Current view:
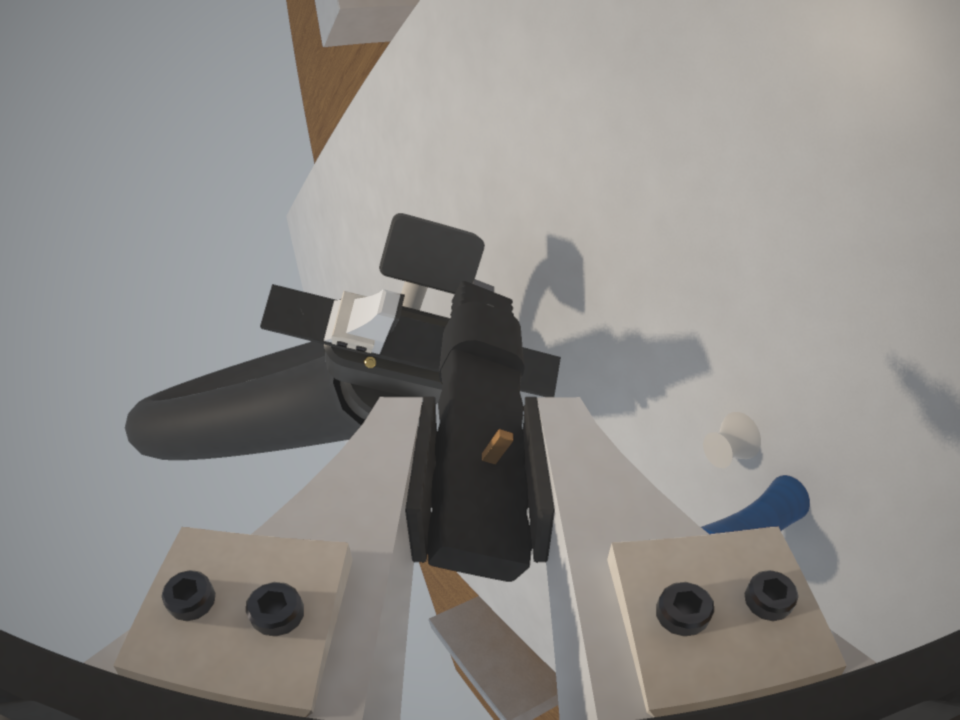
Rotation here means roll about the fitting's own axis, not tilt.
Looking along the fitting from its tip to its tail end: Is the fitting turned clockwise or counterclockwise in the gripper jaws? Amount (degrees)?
counterclockwise, 24°

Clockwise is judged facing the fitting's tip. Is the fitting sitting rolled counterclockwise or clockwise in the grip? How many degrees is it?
counterclockwise, 24°

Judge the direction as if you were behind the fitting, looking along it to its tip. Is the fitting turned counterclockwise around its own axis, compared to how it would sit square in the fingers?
no

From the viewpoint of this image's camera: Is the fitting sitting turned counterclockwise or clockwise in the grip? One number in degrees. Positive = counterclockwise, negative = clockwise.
-24
